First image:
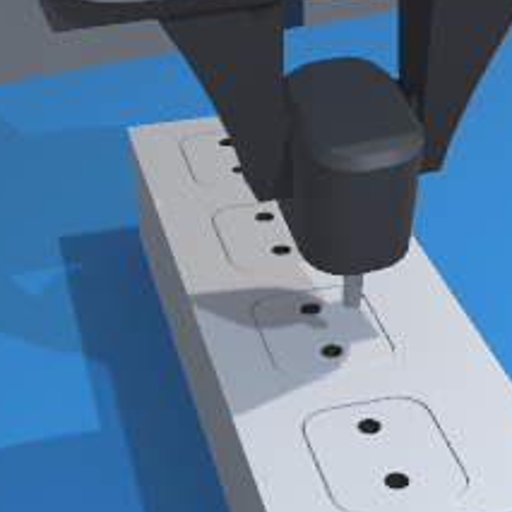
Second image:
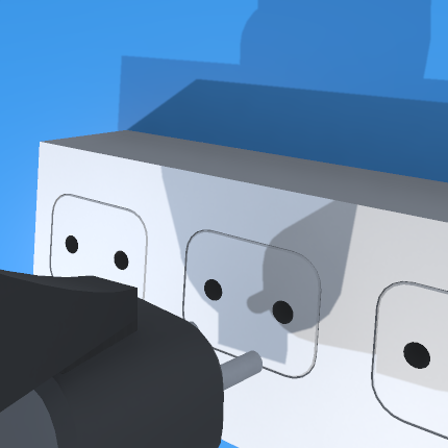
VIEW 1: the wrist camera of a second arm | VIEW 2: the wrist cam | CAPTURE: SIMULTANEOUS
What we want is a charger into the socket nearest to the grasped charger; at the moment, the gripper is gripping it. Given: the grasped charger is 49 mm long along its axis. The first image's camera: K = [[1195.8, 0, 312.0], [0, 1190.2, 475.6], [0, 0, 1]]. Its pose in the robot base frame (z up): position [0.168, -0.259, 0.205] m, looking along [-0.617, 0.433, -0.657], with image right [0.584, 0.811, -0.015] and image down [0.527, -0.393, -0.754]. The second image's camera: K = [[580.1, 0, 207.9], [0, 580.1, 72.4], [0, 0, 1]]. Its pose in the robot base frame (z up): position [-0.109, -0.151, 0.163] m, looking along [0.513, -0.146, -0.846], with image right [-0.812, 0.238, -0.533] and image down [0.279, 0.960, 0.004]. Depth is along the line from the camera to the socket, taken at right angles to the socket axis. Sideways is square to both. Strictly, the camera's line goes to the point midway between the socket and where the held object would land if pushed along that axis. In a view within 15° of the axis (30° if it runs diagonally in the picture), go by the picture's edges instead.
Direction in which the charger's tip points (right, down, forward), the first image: [-0.04, 0.58, 0.81]
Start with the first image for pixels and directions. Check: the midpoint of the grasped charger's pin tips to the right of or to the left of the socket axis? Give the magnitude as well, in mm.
Right, 4.1 mm
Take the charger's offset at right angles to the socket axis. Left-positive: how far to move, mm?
4.1 mm
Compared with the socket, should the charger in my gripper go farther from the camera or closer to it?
It should go closer to the camera.
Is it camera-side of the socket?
No.
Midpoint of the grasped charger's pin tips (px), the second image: (223, 344)
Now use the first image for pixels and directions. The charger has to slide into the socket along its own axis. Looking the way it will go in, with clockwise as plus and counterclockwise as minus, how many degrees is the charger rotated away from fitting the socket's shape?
-3.4°
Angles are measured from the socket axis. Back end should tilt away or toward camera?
away
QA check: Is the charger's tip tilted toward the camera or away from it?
The tip is tilted 13.5° away from the camera.
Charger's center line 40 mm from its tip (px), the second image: (60, 414)
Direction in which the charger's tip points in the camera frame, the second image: [0.72, 0.03, 0.69]
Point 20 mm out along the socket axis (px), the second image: (201, 332)
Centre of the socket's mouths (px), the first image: (321, 329)
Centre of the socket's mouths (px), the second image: (246, 300)
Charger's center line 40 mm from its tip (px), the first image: (348, 140)
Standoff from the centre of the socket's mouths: 13.3 mm
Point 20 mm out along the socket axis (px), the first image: (320, 258)
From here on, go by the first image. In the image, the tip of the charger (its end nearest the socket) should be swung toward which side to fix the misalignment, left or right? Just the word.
right
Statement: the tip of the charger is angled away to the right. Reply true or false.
false
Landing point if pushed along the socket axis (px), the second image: (252, 322)
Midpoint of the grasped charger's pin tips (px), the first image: (337, 275)
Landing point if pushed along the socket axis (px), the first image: (337, 322)
